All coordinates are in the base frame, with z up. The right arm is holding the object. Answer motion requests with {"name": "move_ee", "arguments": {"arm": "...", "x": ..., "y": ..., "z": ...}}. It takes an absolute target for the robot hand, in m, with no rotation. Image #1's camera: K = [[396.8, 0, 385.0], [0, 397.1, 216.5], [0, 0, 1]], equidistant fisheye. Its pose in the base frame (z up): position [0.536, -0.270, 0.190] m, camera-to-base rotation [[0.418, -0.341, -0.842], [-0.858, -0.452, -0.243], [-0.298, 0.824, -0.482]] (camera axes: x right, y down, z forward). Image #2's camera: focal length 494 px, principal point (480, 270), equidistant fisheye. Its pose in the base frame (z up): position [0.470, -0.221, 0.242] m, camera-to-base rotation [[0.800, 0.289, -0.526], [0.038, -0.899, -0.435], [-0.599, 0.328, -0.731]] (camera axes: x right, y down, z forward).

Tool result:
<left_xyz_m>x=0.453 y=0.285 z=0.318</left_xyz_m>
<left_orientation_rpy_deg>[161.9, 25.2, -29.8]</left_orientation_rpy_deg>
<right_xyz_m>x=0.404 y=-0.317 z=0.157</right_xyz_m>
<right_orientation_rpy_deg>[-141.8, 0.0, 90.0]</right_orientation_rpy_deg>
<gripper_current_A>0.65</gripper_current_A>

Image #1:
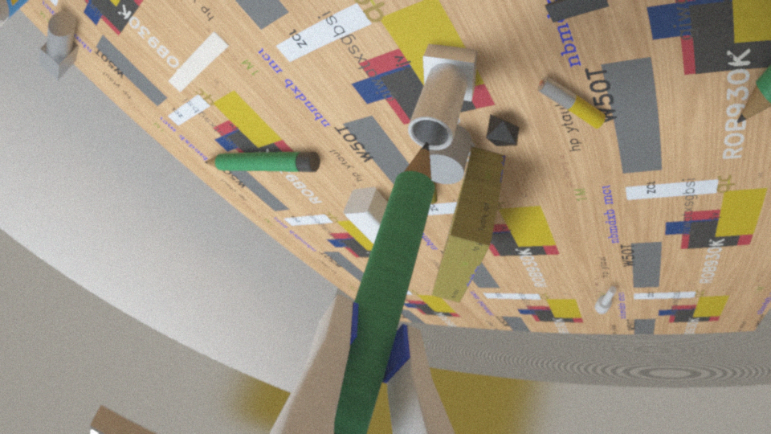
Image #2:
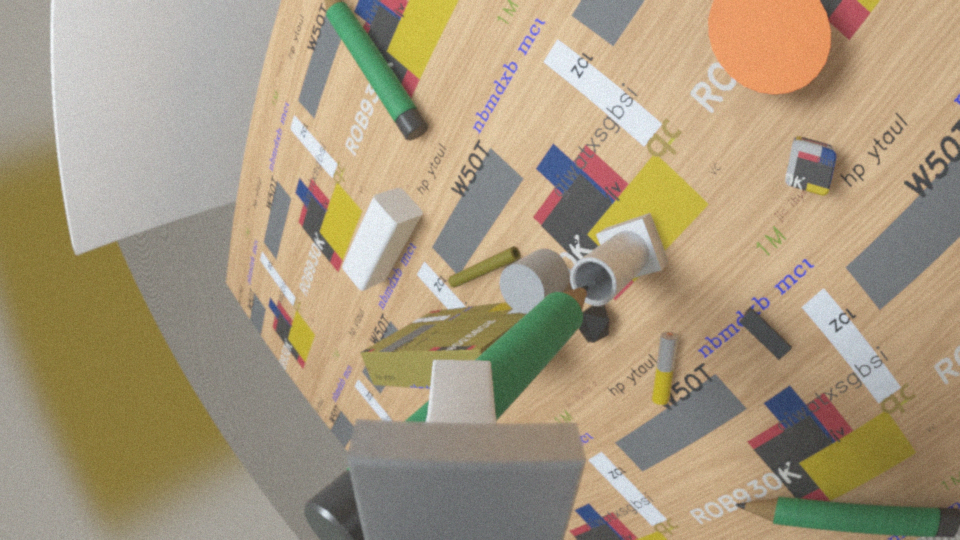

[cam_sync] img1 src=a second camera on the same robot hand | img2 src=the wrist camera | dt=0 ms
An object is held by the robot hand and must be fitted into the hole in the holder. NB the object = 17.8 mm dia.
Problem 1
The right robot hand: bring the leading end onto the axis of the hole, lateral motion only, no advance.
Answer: {"name": "move_ee", "arguments": {"arm": "right", "x": 0.404, "y": -0.317, "z": 0.157}}
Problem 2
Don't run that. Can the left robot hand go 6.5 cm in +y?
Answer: {"name": "move_ee", "arguments": {"arm": "left", "x": 0.453, "y": 0.350, "z": 0.318}}
